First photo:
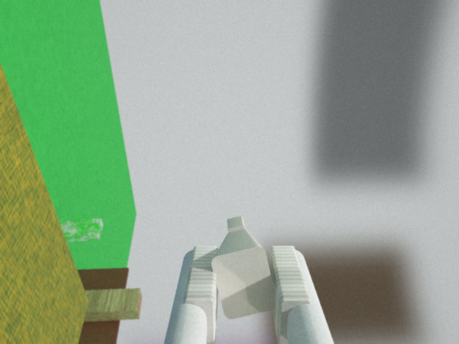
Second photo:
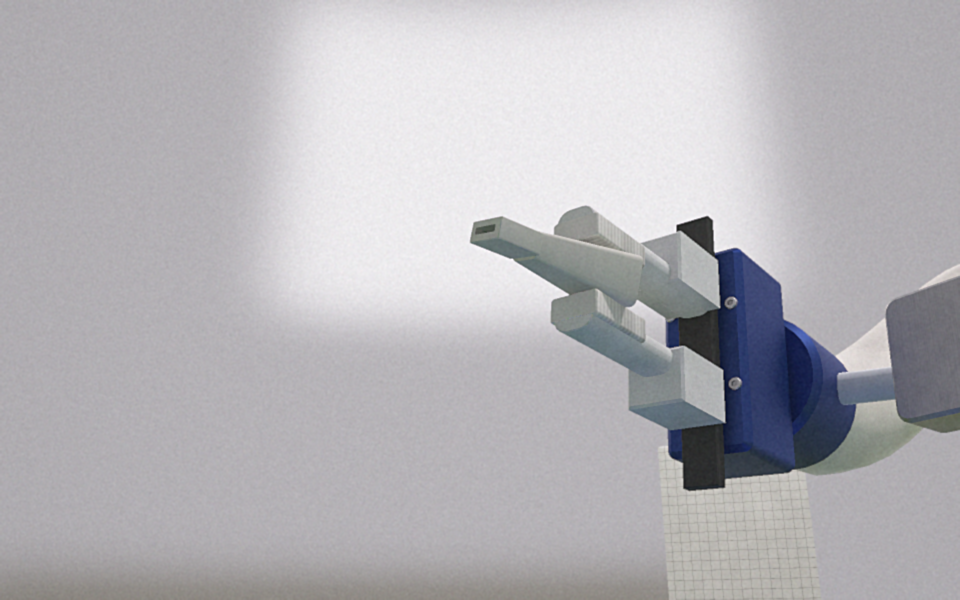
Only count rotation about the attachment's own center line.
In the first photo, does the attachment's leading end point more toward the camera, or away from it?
away
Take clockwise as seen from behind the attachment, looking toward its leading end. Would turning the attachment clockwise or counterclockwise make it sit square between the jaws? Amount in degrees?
14° clockwise
